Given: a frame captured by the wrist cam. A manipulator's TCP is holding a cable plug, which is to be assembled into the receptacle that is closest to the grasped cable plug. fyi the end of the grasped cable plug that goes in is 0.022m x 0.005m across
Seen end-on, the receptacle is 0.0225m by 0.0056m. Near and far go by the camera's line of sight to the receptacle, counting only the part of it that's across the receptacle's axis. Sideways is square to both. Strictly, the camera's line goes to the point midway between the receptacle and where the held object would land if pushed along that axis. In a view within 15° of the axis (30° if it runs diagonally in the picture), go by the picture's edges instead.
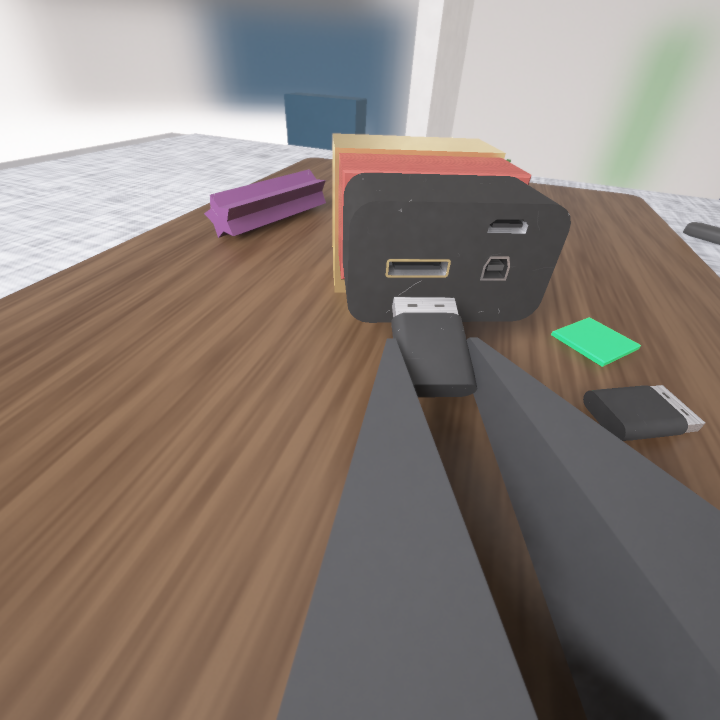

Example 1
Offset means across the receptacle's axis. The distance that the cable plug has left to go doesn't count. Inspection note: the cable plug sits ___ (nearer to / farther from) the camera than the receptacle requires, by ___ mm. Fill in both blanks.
Farther from, 6 mm

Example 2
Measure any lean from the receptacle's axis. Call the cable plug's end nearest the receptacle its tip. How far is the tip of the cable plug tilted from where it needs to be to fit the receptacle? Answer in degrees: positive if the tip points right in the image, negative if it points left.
+10.1°

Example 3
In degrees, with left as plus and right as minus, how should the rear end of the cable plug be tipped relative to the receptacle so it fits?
-10.1°

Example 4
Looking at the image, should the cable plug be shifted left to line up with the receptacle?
No

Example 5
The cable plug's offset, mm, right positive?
-3 mm

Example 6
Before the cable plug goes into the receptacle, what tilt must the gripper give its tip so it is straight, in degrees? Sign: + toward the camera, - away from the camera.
-16.5°
